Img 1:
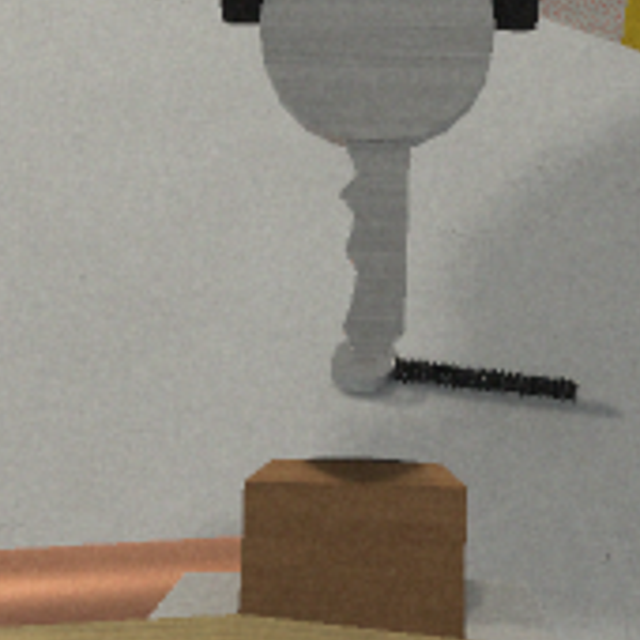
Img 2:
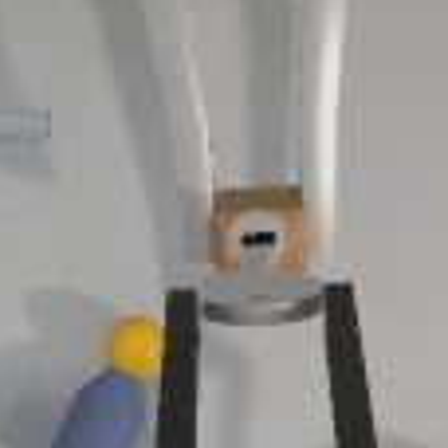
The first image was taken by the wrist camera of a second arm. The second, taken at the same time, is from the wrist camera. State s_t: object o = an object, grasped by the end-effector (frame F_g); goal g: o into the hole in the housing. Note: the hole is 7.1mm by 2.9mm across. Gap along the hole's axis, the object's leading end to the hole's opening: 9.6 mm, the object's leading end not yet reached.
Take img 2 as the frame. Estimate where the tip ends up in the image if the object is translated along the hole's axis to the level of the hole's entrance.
(257, 239)

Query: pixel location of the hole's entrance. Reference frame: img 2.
(258, 239)

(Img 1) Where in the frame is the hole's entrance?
(362, 465)

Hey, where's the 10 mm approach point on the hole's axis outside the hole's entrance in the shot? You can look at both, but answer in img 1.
(366, 357)

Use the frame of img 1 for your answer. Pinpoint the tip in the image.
(367, 361)

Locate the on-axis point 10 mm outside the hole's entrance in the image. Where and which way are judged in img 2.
(258, 251)

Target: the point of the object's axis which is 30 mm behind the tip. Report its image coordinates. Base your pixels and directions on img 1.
(377, 43)

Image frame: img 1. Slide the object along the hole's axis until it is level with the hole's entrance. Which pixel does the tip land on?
(363, 465)

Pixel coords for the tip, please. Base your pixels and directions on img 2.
(258, 251)

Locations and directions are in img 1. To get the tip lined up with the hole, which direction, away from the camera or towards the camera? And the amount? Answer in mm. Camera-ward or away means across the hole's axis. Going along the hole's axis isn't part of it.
0 mm

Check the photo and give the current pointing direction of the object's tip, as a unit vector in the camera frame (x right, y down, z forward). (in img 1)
[-0.03, 0.99, -0.11]

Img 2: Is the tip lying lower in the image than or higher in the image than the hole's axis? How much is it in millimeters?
0 mm
